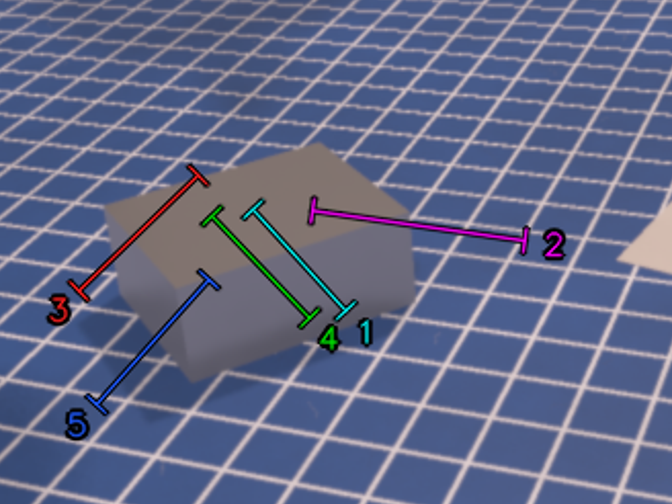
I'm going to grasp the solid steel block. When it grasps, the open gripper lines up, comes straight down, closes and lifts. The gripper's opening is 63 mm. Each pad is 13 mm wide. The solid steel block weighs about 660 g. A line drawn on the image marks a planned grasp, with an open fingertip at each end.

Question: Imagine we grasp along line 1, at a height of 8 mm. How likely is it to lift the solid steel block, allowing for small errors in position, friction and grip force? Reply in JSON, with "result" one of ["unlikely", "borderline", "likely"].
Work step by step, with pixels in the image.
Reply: Open fingertips: (252, 209) and (345, 310)
Way in: clear.
The fingers overlap it by 19 mm from their tips.
Width at the pads: 50 mm
Once gripped, the pads press on it head-on.
Weight: about 660 g
Center of mass: (260, 254), 10 mm horizontally from the middle of where it's gripped
The pads can hold that.
Answer: {"result": "likely"}
